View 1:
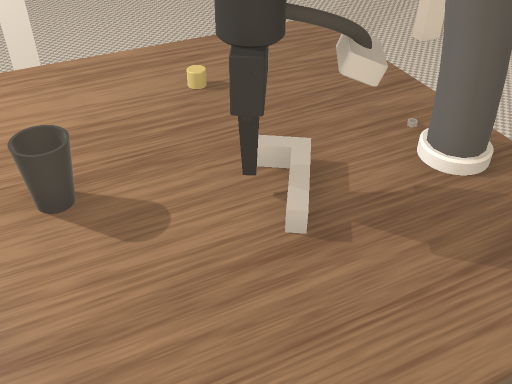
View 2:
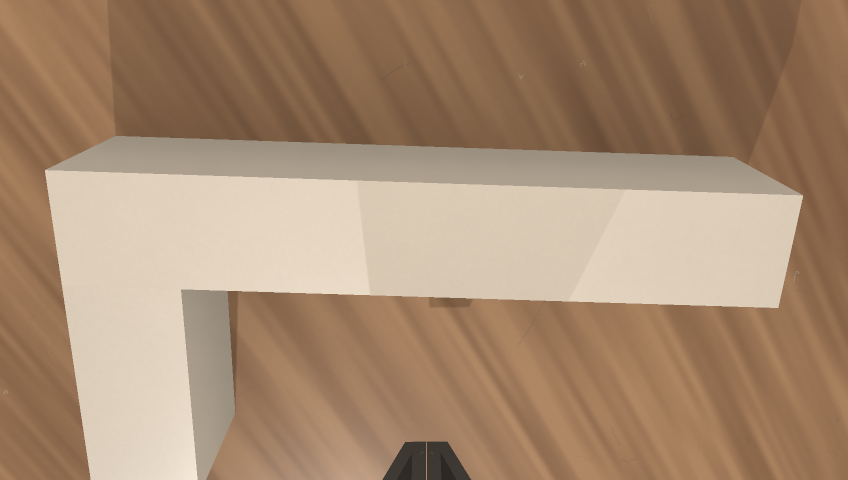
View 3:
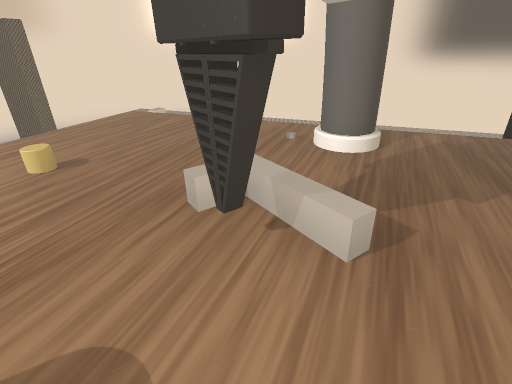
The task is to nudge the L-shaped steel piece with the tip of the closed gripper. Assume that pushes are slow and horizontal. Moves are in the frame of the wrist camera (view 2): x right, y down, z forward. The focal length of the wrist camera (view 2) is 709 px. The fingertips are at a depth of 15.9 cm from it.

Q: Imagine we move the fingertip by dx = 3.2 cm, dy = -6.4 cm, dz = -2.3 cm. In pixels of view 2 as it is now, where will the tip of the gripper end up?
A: [594, 174]

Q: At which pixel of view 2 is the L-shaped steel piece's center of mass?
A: [352, 255]

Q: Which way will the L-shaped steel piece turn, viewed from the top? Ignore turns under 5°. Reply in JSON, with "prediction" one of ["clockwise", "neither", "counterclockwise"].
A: {"prediction": "counterclockwise"}

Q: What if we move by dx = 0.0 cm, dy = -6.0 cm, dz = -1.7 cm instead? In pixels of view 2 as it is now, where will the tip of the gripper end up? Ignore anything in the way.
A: [426, 196]

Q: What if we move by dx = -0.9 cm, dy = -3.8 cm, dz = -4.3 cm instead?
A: [369, 322]
